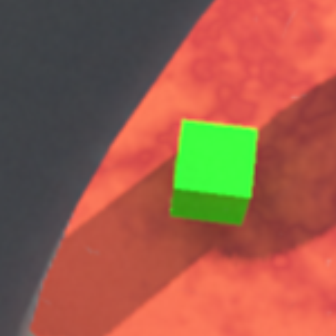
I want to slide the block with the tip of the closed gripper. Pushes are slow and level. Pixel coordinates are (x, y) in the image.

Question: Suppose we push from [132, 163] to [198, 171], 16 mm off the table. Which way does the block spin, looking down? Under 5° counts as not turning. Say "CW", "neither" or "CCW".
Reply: neither
